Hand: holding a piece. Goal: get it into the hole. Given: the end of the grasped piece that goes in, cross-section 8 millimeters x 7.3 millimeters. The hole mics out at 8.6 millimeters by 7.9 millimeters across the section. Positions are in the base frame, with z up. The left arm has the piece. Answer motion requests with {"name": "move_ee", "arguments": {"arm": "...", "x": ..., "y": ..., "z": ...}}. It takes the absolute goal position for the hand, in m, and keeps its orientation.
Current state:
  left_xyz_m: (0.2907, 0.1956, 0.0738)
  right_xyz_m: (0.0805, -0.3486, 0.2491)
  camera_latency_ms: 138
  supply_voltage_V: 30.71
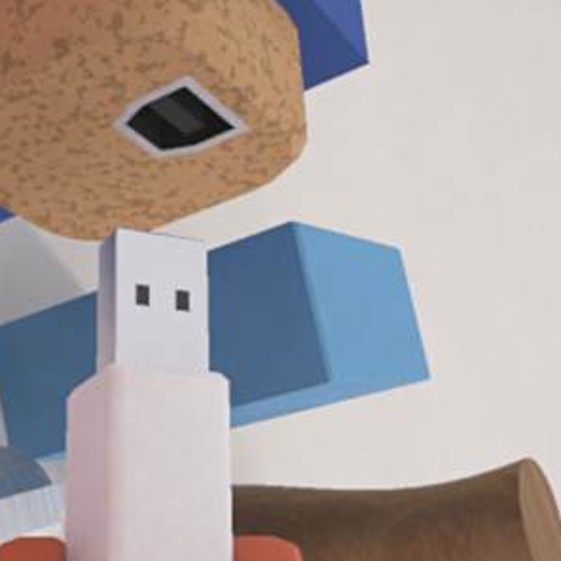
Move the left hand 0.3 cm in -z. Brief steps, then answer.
Now at (0.2907, 0.1956, 0.0738)
Move by (0.0000, 0.0000, -0.0030)
x: 0.2907 + 0.0000 = 0.2907
y: 0.1956 + 0.0000 = 0.1956
z: 0.0738 - 0.0030 = 0.0708
=> {"name": "move_ee", "arguments": {"arm": "left", "x": 0.2907, "y": 0.1956, "z": 0.0708}}
